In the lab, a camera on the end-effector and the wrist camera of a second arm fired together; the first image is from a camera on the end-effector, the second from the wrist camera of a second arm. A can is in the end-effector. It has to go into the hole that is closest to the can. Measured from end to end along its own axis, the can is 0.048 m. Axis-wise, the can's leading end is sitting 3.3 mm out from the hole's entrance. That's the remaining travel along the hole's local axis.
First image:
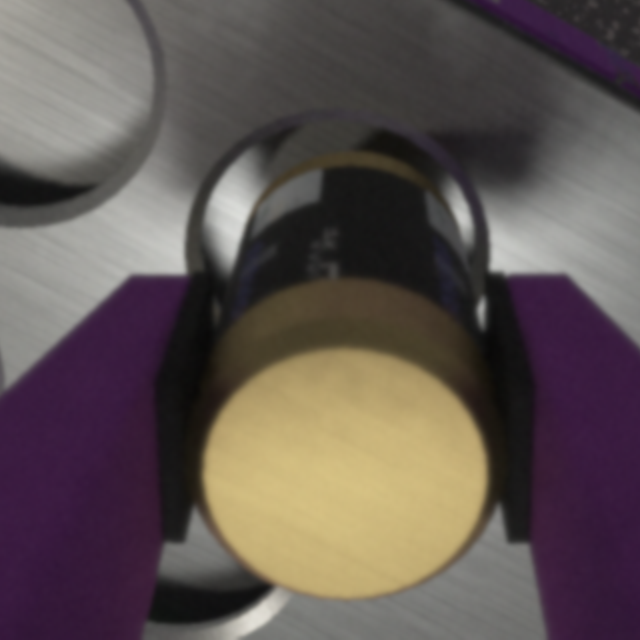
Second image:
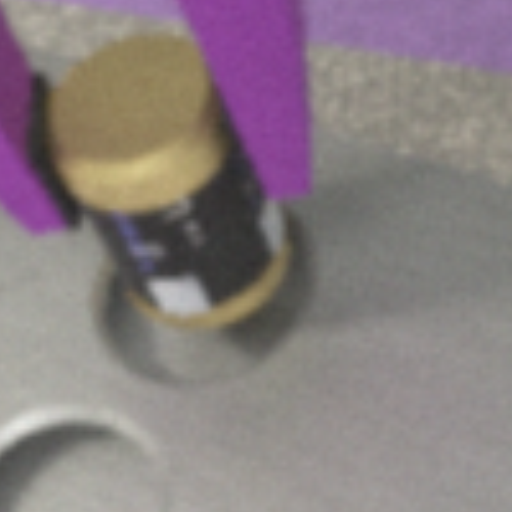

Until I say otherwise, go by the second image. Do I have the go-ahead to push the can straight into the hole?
Yes. It's lined up and straight, so push it straight in.
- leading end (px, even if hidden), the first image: (352, 251)
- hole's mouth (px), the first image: (337, 255)
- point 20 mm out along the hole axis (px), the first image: (332, 327)
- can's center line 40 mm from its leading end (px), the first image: (346, 424)
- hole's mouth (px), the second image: (201, 284)
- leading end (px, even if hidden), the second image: (208, 263)
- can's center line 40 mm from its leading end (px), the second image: (143, 130)
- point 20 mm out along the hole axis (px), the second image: (170, 223)
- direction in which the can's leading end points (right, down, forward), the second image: [0.42, 0.49, 0.76]
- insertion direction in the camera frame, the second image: [0.42, 0.49, 0.76]
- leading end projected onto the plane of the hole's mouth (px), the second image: (213, 273)
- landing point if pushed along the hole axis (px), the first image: (352, 241)

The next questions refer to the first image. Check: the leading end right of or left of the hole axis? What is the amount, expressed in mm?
right, 2 mm

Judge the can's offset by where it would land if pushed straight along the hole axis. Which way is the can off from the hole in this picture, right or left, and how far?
Right, 2 mm
